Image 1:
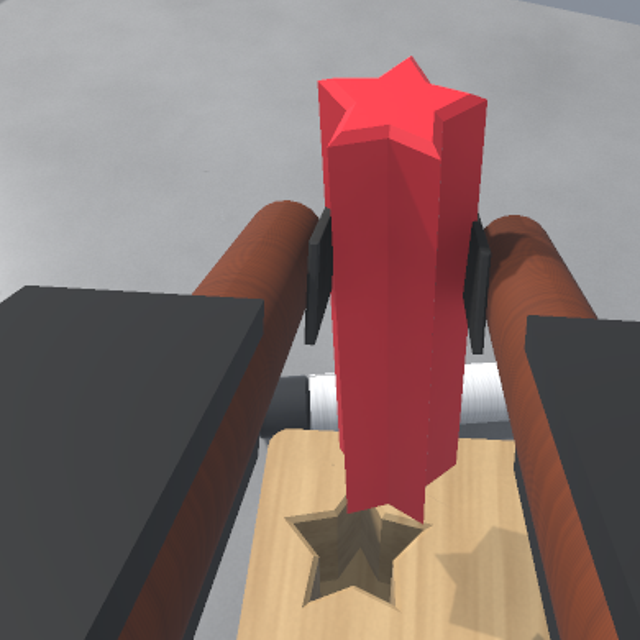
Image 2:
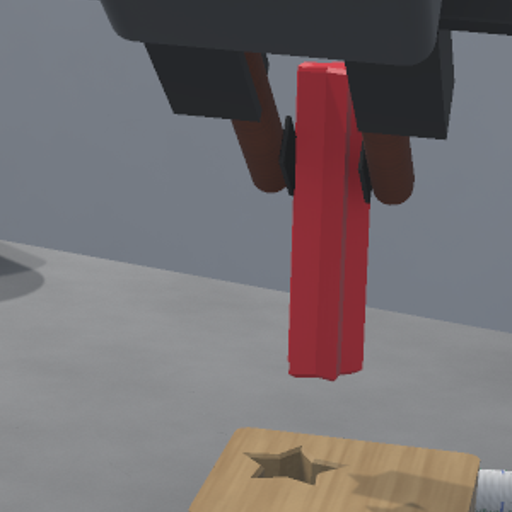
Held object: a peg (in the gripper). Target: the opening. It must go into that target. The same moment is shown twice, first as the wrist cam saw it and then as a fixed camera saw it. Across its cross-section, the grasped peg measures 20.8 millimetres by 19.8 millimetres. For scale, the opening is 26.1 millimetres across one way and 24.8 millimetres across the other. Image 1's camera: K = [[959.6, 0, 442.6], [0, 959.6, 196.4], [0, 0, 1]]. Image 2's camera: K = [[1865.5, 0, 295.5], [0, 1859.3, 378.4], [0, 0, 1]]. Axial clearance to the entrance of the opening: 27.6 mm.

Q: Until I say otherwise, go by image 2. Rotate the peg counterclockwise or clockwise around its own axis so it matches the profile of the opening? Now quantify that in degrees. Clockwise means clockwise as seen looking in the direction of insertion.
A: Counterclockwise, 7°
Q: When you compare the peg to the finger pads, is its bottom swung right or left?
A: Right
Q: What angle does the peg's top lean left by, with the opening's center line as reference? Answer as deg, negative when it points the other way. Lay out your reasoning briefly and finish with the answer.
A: Bottom at (321, 372)
50 mm back along its center line: (328, 187)
If it were straight, that would be at (334, 189)
The difference has a component of 5.7 px left
At about 3.89 px/mm, that's 5.7 / 3.89 = 1.5 mm
Its top leans asin(1.5 / 50) = 2° that way, so its bottom points right
=> +2
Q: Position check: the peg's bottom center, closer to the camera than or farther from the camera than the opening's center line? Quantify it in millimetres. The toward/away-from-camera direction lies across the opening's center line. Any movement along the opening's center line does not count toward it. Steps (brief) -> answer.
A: Image 2: bottom at (321, 372), opening at (292, 465)
Image 1: bottom at (394, 476), opening at (357, 544)
Let g be the gap along the axis, d the offset away from image 2's camera, and s the offset to the right in image 2
s ≈ 6.1 mm
In image 2 it looks 25.2 mm out along the axis: 0.93 g + 0.37 d = 25.2
In image 1 it looks 11.2 mm out along the axis: 0.42 g + 0.9 d + 0.08 s = 11.2
Solving: g = 27.5 mm, d = -0.9 mm
=> Closer, 0.9 mm
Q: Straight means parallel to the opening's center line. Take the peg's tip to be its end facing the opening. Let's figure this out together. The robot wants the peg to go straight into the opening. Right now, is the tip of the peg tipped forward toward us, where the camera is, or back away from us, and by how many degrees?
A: Forward toward us, 3 degrees.
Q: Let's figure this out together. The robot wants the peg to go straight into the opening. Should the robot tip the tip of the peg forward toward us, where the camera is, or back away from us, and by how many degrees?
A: Back away from us, 3 degrees.
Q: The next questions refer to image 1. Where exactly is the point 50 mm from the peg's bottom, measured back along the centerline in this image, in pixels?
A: (395, 280)
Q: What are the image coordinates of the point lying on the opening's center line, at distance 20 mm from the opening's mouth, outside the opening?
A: (358, 494)
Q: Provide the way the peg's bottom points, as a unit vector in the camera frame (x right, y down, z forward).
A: [-0.04, 0.74, 0.67]
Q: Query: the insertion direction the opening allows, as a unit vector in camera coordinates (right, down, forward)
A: [-0.07, 0.71, 0.70]
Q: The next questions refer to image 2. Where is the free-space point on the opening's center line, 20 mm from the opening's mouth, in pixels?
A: (296, 396)
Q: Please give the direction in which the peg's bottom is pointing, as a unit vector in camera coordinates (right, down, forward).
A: [-0.03, 0.96, 0.28]
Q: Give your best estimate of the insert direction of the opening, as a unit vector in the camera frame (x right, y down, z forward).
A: [-0.06, 0.94, 0.33]
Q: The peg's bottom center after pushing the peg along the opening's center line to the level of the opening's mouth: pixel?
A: (314, 468)
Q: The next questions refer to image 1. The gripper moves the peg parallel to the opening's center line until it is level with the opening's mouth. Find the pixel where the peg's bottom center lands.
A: (388, 547)
